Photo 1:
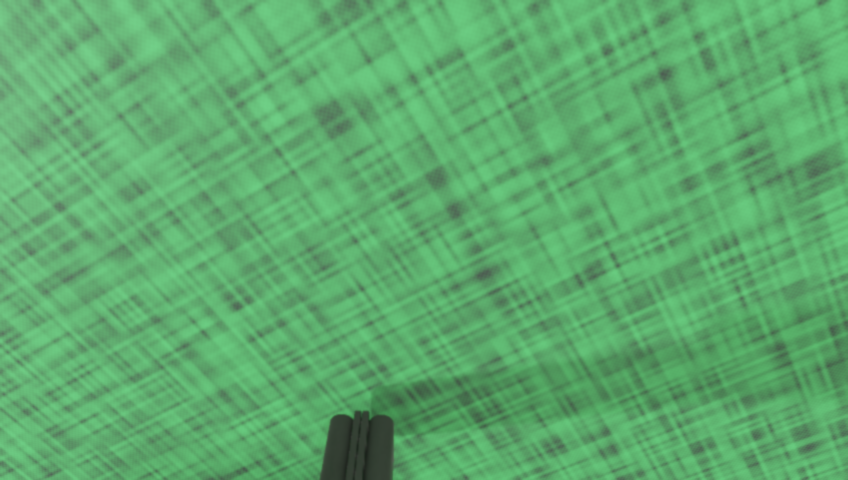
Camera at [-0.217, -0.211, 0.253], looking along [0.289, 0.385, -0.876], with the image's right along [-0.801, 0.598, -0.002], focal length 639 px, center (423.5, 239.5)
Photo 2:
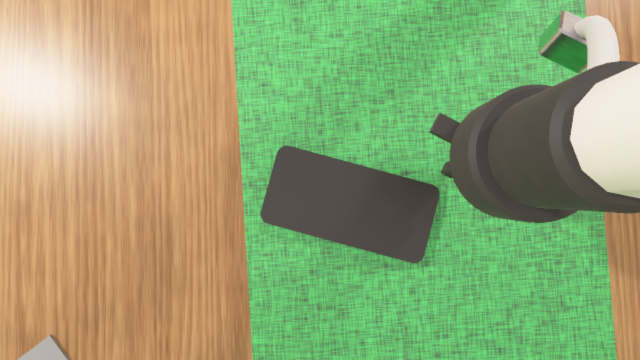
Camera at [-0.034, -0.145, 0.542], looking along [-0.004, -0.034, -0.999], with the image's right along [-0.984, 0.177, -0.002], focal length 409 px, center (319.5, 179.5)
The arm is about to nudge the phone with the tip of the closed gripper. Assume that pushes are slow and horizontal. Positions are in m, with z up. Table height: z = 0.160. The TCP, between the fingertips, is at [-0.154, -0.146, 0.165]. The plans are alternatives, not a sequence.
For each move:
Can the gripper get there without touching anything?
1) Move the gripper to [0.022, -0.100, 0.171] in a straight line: No.
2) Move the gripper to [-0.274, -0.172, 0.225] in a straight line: Yes.
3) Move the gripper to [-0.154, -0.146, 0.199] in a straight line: Yes.
